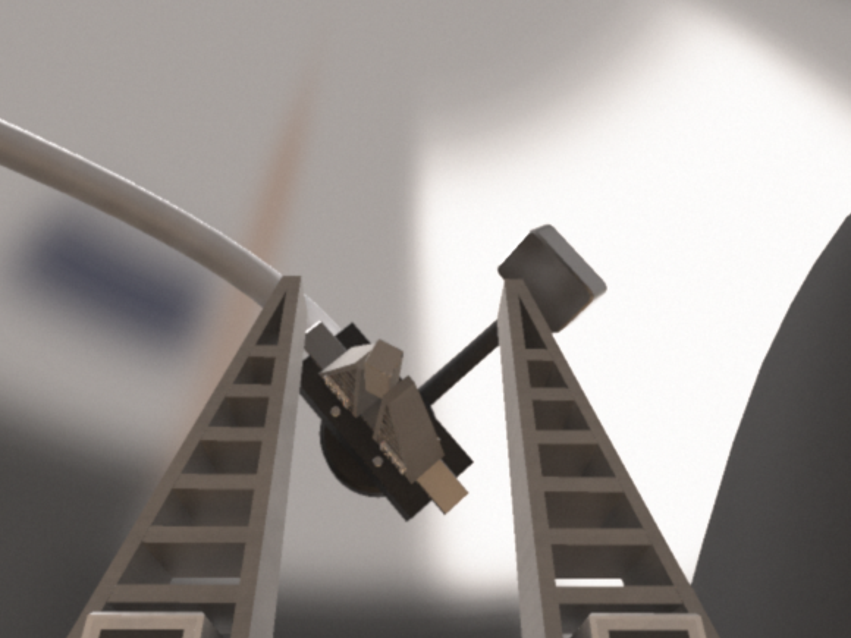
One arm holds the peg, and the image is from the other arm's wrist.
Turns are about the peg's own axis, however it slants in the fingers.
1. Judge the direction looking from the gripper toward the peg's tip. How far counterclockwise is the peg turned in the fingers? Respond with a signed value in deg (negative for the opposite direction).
-21.0
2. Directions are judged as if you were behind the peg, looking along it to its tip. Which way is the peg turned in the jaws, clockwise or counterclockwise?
Clockwise
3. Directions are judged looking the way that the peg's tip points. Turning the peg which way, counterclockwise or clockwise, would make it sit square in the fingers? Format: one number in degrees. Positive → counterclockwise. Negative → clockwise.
21.0
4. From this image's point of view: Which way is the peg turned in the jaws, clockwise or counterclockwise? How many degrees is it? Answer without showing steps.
Counterclockwise, 21.0°
